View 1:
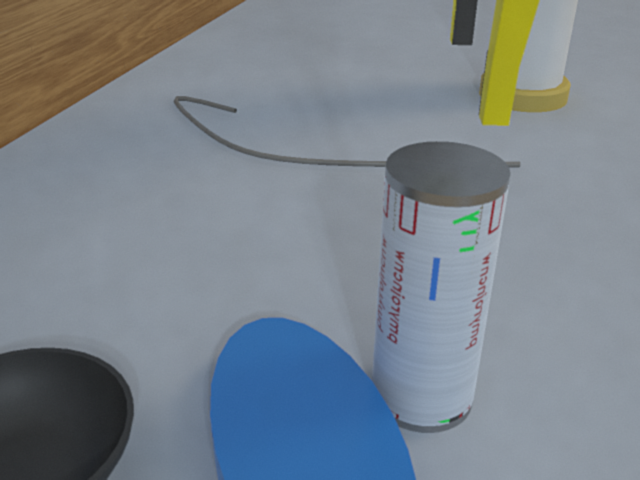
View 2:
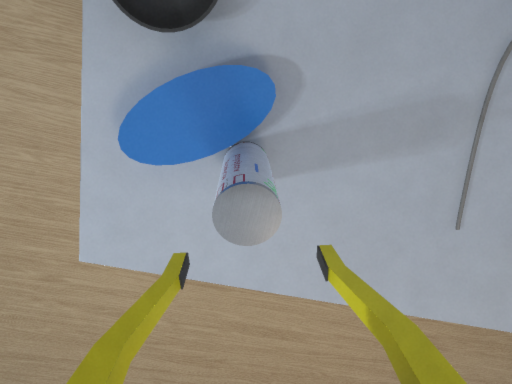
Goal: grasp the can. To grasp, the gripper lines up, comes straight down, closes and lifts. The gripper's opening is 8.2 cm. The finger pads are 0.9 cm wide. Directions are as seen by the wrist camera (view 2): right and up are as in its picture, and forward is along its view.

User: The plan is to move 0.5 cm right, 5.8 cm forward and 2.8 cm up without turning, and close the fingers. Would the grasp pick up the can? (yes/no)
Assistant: yes

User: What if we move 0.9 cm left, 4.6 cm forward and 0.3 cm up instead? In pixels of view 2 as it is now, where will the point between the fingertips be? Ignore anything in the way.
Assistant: (242, 239)

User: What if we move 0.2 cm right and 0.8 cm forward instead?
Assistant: (256, 252)

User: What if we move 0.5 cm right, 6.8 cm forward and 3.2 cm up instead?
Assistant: (259, 201)

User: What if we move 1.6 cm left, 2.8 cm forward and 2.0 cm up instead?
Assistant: (232, 220)
